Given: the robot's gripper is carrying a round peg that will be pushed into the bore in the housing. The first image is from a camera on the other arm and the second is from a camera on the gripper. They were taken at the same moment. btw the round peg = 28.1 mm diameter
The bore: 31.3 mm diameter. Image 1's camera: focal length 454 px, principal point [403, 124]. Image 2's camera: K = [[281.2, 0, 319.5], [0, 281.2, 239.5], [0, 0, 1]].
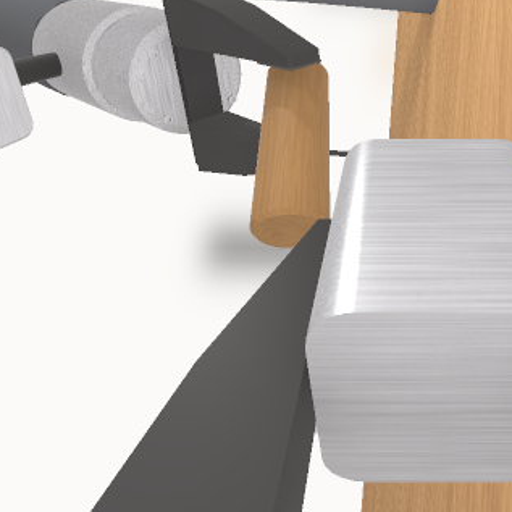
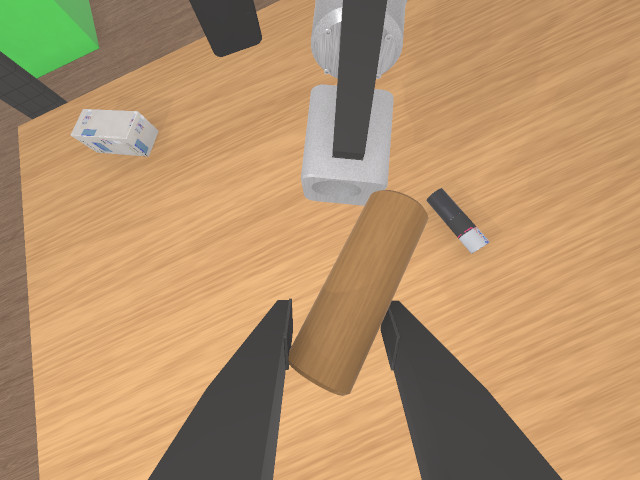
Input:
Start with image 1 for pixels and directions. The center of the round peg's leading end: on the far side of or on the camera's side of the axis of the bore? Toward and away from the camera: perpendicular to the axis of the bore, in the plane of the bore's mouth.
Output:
Far side
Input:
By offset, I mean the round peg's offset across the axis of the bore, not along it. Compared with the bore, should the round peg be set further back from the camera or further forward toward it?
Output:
Further forward
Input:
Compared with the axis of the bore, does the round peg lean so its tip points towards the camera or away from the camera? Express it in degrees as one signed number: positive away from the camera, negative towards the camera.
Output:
21
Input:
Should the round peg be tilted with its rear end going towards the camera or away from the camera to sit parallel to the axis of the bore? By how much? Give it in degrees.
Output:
Away, 21°
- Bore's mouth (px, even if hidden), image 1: [414, 202]
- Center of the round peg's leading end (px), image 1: [290, 232]
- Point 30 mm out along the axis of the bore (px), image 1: [412, 149]
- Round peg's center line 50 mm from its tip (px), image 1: [295, 125]
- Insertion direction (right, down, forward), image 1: [0.00, 0.46, -0.89]
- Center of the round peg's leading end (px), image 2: [398, 206]
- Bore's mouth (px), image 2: [336, 189]
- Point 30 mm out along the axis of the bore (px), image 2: [331, 237]
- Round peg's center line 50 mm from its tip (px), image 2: [350, 305]
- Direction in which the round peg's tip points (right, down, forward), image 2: [0.47, -0.85, 0.24]
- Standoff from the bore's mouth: 19.7 mm
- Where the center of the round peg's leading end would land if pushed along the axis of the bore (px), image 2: [401, 165]
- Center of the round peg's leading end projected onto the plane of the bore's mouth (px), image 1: [276, 274]
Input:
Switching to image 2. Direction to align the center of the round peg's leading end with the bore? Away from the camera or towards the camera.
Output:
Away
